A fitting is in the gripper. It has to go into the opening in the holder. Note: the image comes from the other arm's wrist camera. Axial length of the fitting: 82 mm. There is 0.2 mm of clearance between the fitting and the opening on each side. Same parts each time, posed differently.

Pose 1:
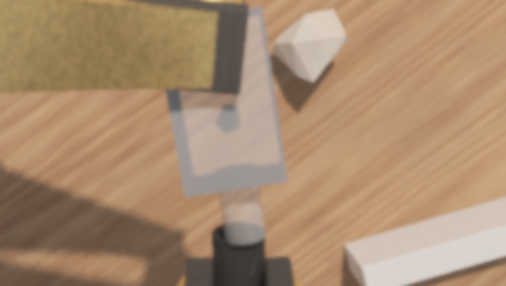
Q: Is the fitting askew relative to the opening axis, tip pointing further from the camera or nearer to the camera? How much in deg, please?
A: Nearer, 9°

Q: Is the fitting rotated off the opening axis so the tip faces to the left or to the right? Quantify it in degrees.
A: Right, 8°
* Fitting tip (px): x=246, y=238
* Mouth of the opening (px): x=238, y=232
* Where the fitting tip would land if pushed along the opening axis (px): x=246, y=242
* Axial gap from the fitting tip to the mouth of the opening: 1 mm

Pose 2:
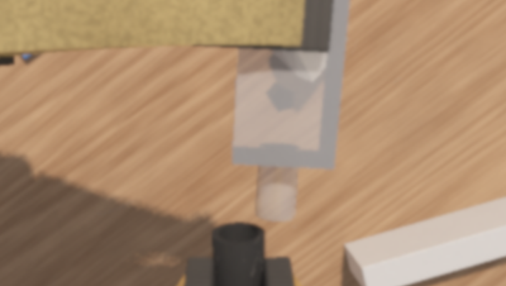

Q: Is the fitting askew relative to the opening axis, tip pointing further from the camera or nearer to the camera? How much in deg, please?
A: Nearer, 8°

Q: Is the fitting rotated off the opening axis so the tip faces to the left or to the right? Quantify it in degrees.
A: Left, 4°
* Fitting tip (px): x=274, y=216
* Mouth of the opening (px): x=238, y=232
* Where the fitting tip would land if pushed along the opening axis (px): x=274, y=233
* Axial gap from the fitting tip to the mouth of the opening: 5 mm

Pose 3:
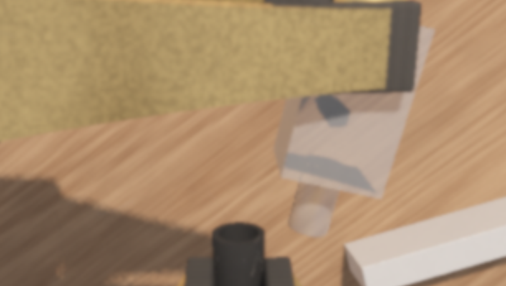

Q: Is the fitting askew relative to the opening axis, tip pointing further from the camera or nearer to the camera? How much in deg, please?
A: Nearer, 4°

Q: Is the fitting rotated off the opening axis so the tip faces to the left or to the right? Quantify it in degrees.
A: Left, 13°
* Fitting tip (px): x=306, y=228
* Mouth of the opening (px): x=238, y=232
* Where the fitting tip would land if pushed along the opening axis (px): x=306, y=236
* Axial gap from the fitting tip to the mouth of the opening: 2 mm

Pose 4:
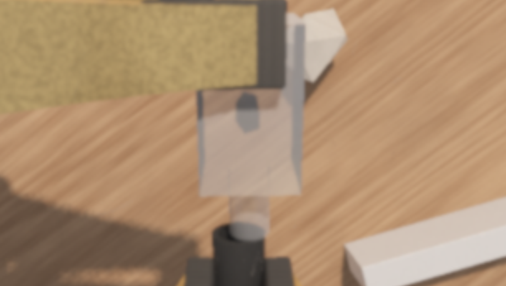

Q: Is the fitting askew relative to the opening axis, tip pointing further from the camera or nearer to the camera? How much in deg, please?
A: 0°

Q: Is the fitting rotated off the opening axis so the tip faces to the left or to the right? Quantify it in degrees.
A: 0°
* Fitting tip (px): x=249, y=232
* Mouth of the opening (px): x=238, y=232
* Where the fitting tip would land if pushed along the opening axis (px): x=249, y=232
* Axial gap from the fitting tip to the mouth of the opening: 0 mm

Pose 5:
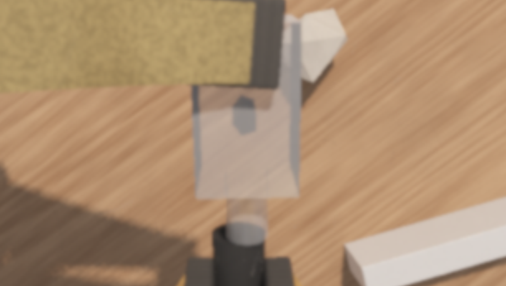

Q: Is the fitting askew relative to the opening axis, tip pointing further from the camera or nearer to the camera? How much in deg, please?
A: Nearer, 2°

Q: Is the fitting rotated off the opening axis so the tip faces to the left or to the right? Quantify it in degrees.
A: 0°
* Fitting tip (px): x=247, y=237
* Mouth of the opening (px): x=238, y=232
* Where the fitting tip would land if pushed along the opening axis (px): x=247, y=238
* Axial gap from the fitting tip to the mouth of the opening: 0 mm

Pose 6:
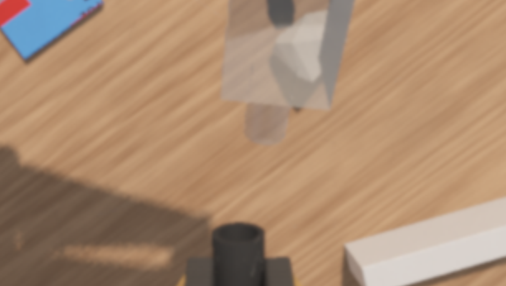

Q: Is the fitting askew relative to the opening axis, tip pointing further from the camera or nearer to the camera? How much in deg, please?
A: Further, 16°

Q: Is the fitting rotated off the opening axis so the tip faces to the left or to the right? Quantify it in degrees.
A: Left, 7°
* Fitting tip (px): x=263, y=134
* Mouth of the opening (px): x=238, y=232
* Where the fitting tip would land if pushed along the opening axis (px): x=263, y=232
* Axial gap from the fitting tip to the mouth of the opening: 29 mm

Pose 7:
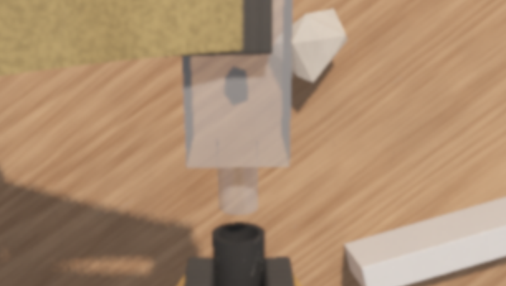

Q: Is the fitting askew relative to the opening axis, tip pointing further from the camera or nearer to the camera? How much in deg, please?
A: 0°

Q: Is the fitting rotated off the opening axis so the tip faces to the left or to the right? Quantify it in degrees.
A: 0°
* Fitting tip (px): x=238, y=207
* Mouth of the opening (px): x=238, y=232
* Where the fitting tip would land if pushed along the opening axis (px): x=238, y=232
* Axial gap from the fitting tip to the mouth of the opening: 8 mm
